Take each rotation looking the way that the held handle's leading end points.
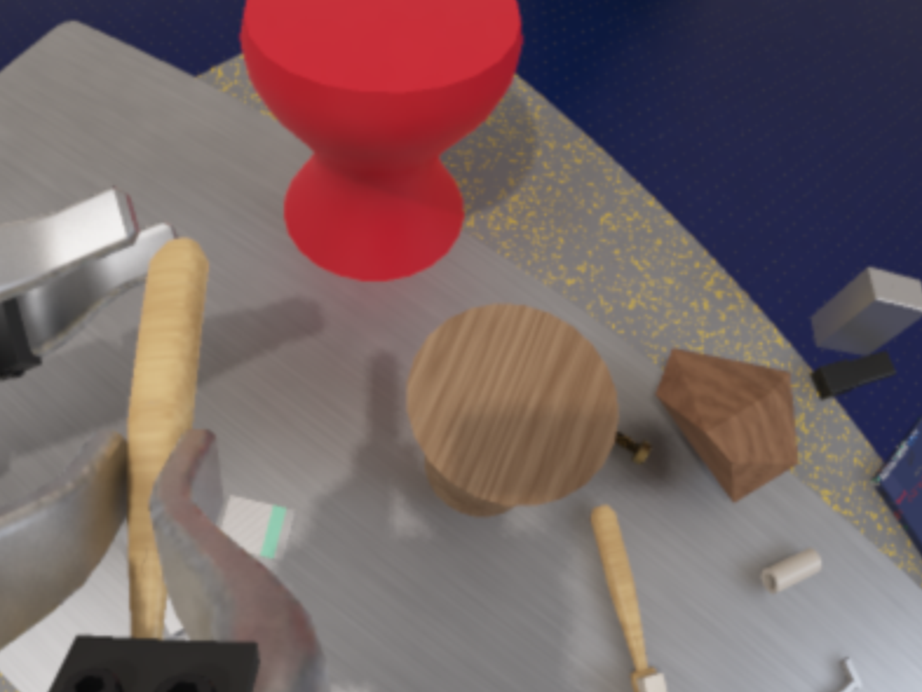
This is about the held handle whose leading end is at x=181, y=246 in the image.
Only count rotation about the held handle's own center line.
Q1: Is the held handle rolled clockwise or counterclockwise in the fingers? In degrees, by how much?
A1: 8° counterclockwise
